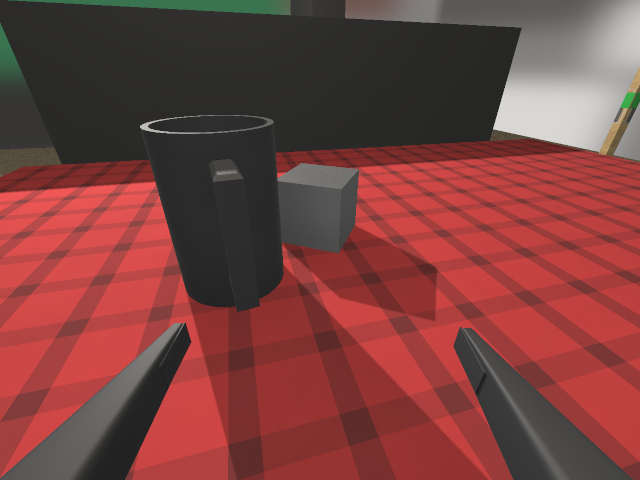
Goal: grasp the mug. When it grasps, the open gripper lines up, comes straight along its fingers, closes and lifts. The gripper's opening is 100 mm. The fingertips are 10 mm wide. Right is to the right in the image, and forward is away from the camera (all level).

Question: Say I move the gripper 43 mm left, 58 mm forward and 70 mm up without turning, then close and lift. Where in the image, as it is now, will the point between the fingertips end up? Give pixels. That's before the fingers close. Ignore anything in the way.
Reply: (221, 113)

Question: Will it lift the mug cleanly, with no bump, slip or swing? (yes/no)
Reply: no

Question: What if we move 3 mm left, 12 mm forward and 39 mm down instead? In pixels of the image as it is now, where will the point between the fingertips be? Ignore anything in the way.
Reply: (314, 373)

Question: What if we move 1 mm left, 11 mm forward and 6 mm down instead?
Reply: (319, 323)

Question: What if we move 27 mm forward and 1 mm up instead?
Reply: (321, 285)

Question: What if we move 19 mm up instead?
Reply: (322, 293)
